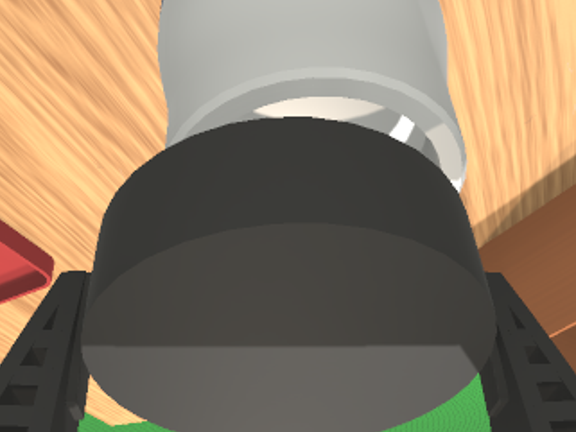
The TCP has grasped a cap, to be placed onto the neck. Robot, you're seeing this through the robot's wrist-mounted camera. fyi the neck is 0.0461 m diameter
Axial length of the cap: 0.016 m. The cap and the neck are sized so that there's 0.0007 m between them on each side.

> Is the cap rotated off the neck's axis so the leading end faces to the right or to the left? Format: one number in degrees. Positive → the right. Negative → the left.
-0.7

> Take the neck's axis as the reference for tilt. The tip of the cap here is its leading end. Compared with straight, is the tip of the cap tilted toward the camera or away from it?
The tip is tilted 6.2° away from the camera.

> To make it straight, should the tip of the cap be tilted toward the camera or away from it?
The tip should be tilted 6.2° toward the camera.
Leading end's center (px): (285, 263)
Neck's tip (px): (316, 189)
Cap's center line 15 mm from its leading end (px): (289, 356)
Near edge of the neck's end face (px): (311, 77)
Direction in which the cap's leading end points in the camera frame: [0.00, -0.82, 0.57]

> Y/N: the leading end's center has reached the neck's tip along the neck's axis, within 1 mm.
No
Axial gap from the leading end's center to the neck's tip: 12.9 mm
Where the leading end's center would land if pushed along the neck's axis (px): (281, 191)
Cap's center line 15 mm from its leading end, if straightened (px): (289, 362)
